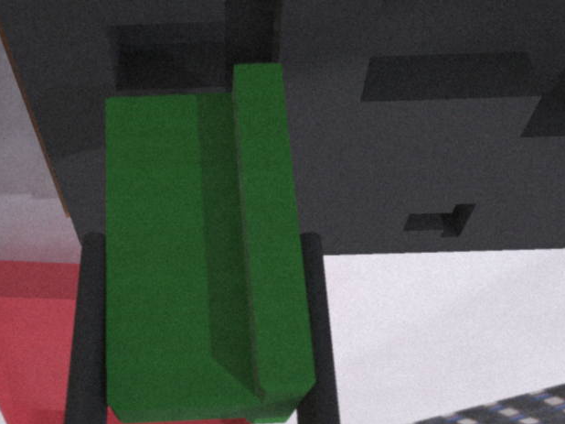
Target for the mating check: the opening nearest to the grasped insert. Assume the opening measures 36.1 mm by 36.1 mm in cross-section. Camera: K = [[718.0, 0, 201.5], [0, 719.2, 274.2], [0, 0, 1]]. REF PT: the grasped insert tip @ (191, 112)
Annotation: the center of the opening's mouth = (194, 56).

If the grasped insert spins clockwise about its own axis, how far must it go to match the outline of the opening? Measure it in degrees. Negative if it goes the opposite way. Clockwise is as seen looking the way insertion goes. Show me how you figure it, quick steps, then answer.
Across its tip, its midline runs from (116, 115) to (266, 109)
Matched to the opening, that would run from (116, 117) to (266, 108)
So it's rolled about 2° clockwise
=> -2

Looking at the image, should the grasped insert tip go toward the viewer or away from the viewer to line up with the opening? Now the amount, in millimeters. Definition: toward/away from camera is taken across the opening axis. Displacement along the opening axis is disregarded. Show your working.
Tip at (191, 112), opening at (194, 56)
Gap along the axis ≈ 14.6 mm
Pushed straight in, it lands at (191, 60)
Its miss has a component of 3.4 px away from the viewer
Scale that way ≈ 3.47 px/mm
Offset = 3.4 / 3.47 = 1.0 mm
=> toward, 1.0 mm

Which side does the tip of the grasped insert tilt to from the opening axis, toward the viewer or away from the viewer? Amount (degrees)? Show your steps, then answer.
Tip at (191, 112)
50 mm back along its center line: (203, 349)
If it were straight, that would be at (192, 336)
The difference has a component of 15.7 px away from the viewer
At about 2.26 px/mm, that's 15.7 / 2.26 = 6.9 mm
Its back end leans asin(6.9 / 50) = 8° that way, so its tip points toward the viewer
=> toward, 8 degrees

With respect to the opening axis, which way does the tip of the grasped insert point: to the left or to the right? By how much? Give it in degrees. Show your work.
Tip at (191, 112)
50 mm back along its center line: (203, 349)
If it were straight, that would be at (192, 336)
The difference has a component of 11.5 px to the right
At about 5.66 px/mm, that's 11.5 / 5.66 = 2.0 mm
Its back end leans asin(2.0 / 50) = 2° that way, so its tip points to the left
=> left, 2 degrees

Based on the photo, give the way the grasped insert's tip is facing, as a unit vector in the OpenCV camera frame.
[-0.05, -0.93, 0.35]

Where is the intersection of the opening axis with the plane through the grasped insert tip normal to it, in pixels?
(195, 109)
